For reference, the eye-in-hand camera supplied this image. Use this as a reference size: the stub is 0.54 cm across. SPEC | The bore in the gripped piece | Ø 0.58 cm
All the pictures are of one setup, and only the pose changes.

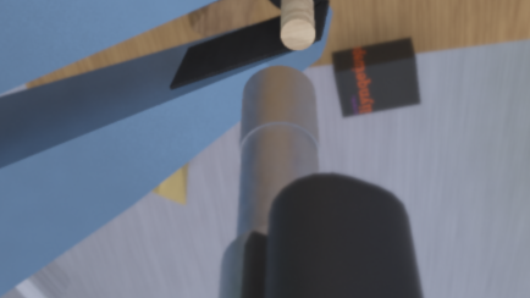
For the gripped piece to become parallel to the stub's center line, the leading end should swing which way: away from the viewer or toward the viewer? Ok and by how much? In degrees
away, 1°

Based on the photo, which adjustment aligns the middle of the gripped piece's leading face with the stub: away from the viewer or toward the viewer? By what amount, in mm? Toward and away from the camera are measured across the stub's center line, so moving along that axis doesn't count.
toward, 1 mm

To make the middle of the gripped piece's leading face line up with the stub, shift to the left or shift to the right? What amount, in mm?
right, 3 mm

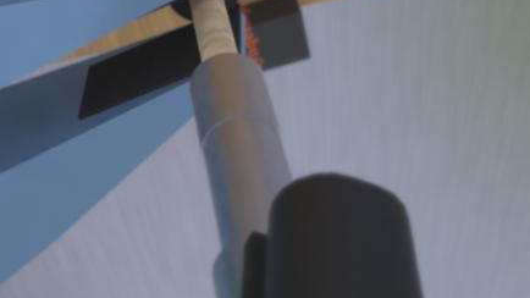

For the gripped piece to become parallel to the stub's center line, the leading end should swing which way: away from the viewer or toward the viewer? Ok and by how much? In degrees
0°

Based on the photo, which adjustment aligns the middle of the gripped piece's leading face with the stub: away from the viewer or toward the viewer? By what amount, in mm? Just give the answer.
0 mm

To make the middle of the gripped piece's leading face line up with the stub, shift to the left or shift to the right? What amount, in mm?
0 mm

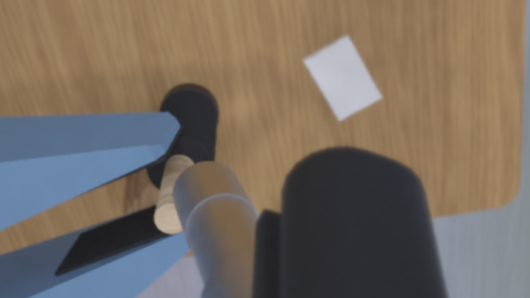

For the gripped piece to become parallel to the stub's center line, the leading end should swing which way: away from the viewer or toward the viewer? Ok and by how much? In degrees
toward, 6°

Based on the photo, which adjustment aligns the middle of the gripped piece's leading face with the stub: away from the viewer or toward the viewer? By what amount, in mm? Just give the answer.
away, 6 mm

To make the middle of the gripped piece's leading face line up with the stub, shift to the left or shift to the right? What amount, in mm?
left, 5 mm
